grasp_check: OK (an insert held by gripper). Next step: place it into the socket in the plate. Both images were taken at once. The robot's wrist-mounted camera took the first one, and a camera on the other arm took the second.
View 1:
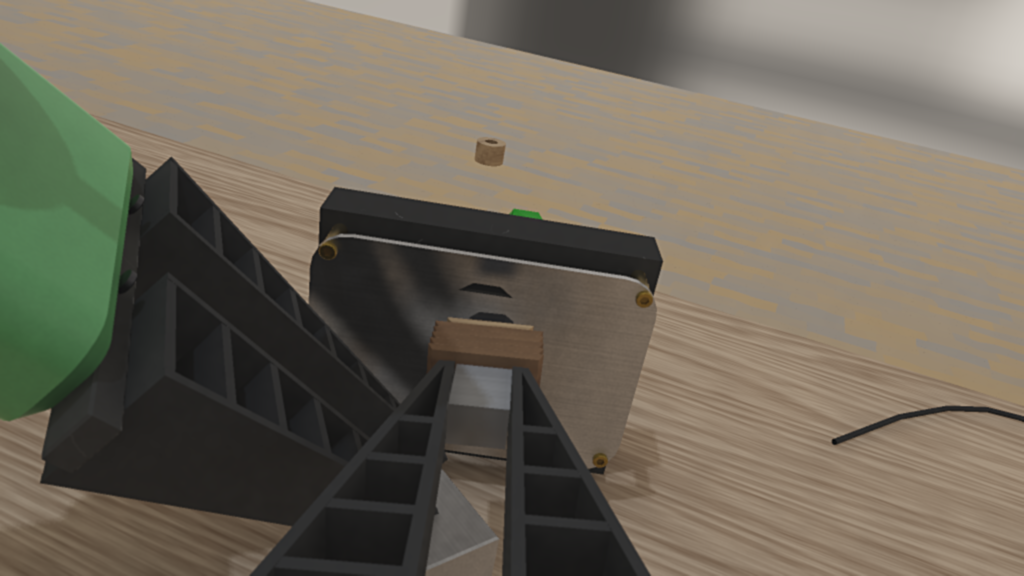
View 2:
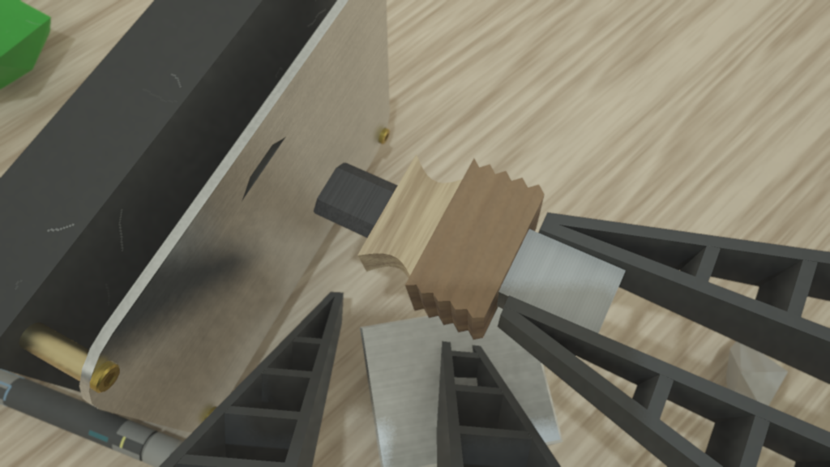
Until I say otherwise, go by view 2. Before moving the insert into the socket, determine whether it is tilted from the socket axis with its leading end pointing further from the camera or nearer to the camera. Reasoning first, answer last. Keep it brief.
If it were straight, the insert would be seen about 72° from end-on
It's seen about 67° from end-on
Its rear end leans 72 - 67 = 5° nearer to the camera, so its leading end points further from the camera
Answer: further
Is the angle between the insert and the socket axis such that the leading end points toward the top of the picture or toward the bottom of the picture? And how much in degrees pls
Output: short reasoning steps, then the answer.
Leading end at [327, 184]
50 mm back along its center line: [555, 287]
If it were straight, that would be at [552, 292]
The difference has a component of 4.6 px toward the top of the picture
At about 5.28 px/mm, that's 4.6 / 5.28 = 0.9 mm
Its rear end leans asin(0.9 / 50) = 1° that way, so its leading end points toward the bottom of the picture
Answer: down, 1 degree
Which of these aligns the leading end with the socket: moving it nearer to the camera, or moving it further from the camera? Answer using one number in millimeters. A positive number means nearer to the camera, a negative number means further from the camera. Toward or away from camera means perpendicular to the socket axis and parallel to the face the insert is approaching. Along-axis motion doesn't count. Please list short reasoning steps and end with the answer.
View 2: leading end at [327, 184], socket at [262, 164]
View 1: leading end at [491, 315], socket at [486, 289]
Let g be the gap along the axis, d the offset away from view 2's camera, and s the offset downward in view 2
s ≈ -2.0 mm
In view 2 it looks 13.3 mm out along the axis: 0.91 g + 0.41 d = 13.3
In view 1 it looks 7.5 mm out along the axis: 0.47 g + 0.84 d + 0.29 s = 7.5
Solving: g = 13.7 mm, d = 1.9 mm
Answer: +1.9
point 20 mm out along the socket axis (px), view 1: [482, 321]
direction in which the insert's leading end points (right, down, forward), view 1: [0.03, -0.37, 0.93]
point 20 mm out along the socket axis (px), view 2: [347, 205]
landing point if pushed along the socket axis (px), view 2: [270, 157]
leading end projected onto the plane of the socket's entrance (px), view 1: [494, 294]
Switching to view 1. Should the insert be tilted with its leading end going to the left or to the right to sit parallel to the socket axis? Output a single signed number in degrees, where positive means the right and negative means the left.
-1
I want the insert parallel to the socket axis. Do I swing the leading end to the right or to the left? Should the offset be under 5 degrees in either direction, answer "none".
none
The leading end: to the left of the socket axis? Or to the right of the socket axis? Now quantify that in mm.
right, 2.5 mm
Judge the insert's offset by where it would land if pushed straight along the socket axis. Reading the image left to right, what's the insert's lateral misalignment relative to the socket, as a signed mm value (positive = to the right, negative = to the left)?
+2.5 mm
